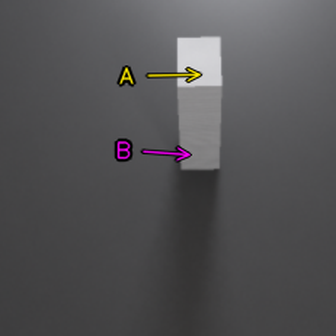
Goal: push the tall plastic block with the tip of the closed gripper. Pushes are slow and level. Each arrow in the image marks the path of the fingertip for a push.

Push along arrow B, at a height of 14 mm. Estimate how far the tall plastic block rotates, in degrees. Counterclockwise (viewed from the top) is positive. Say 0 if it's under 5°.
18
